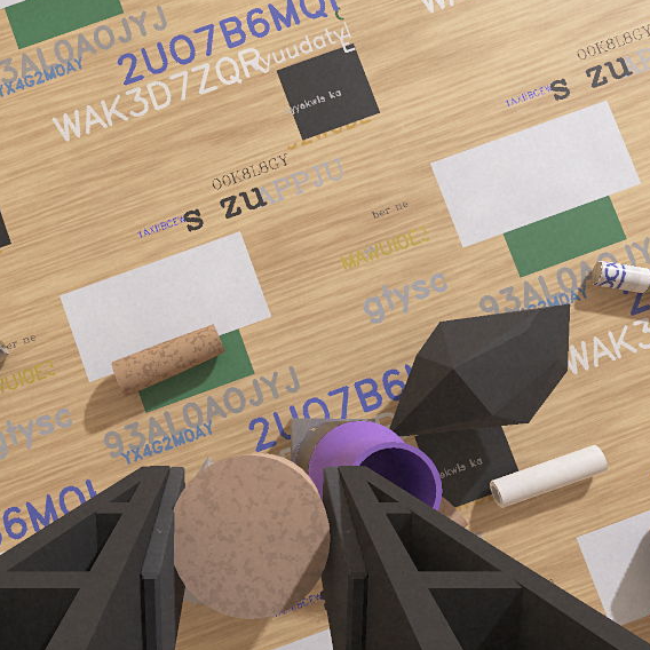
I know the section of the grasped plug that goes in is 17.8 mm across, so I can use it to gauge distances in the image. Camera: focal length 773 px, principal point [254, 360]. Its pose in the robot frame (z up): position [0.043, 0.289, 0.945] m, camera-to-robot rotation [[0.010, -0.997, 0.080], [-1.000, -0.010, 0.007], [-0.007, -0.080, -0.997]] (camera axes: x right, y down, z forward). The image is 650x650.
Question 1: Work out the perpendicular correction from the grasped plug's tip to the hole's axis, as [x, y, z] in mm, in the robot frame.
[-1.3, -28.2, 0.0]
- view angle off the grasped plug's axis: 7 deg
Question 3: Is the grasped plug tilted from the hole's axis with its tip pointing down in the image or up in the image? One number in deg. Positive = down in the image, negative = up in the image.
0
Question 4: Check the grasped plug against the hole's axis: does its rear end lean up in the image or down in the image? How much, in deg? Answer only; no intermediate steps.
0 deg
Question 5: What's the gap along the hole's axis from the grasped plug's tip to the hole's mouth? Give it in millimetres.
Can't tell exactly from nearly end-on: about 36 to 54 mm. A look from the side would settle it.
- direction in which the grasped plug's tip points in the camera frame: [0.08, 0.08, 0.99]
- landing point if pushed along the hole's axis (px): [266, 482]
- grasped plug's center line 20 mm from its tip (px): [260, 517]
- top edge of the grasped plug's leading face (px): [269, 458]
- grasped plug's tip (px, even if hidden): [269, 502]
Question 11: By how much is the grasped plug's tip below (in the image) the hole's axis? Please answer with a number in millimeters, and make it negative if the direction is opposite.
-2
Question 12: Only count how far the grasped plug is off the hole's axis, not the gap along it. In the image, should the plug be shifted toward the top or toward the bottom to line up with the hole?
Toward the bottom
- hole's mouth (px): [393, 490]
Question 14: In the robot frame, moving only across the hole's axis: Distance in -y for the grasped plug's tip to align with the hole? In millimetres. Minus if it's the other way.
28
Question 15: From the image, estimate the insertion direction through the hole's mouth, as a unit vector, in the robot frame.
[0.00, 0.00, -1.00]
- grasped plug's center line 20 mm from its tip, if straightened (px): [270, 517]
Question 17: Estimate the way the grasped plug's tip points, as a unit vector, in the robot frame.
[0.00, -0.07, -1.00]
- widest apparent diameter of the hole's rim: 86 px
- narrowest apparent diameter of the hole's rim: 83 px
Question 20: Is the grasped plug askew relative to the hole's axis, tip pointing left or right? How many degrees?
4 deg right
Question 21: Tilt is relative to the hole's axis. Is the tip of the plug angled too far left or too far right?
Too far right
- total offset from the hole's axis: 28 mm
